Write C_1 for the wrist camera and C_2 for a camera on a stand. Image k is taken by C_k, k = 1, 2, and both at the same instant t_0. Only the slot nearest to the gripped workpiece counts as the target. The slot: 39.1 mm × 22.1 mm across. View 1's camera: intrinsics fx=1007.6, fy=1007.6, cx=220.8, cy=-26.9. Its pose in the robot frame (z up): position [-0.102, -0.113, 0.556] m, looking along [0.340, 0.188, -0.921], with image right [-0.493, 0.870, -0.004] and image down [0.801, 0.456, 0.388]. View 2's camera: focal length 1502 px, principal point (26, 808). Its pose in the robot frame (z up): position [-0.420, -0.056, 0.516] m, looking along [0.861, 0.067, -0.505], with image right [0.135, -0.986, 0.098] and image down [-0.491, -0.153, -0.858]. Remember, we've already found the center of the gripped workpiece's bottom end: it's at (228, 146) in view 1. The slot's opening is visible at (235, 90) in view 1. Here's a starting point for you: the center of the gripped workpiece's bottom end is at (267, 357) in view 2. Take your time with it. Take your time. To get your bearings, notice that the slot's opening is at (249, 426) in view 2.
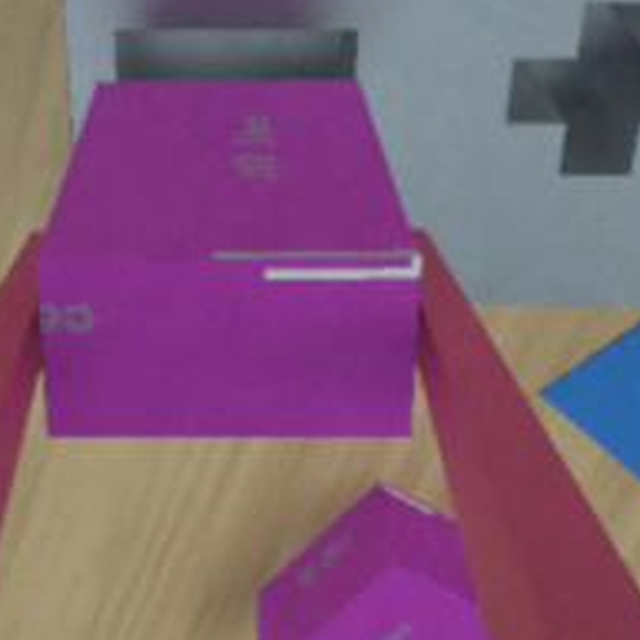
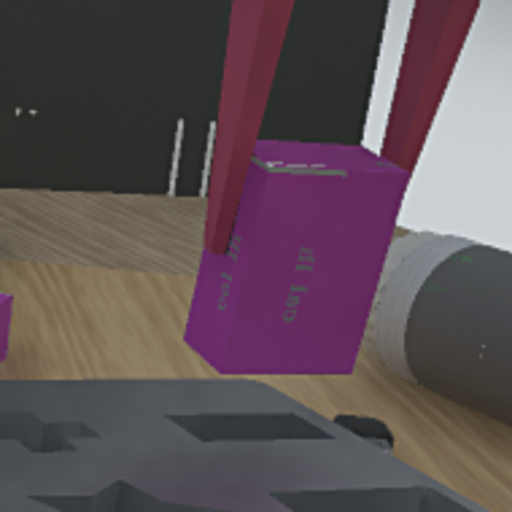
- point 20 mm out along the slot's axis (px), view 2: (263, 347)
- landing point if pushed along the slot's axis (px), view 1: (228, 87)
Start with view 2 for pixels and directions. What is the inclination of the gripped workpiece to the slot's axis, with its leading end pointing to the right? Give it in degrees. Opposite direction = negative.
-4
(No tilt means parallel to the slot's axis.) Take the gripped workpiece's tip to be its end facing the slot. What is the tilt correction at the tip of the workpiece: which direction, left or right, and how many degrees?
Right, 4°
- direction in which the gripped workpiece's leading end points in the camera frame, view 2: [-0.15, 0.78, 0.61]
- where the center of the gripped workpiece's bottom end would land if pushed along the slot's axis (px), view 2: (254, 427)
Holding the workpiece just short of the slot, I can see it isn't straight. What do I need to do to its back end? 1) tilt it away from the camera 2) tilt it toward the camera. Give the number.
1
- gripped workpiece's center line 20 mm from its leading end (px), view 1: (228, 212)
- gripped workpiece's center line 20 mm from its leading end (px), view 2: (287, 278)
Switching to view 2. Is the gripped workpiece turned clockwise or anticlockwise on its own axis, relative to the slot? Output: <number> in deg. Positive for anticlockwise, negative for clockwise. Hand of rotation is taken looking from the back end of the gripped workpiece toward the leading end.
1
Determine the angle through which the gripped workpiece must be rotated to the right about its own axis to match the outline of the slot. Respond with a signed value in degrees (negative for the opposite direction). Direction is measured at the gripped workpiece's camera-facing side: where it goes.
-1
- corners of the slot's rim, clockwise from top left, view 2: (162, 414), (293, 412), (337, 438), (202, 441)
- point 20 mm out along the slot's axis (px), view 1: (236, 158)
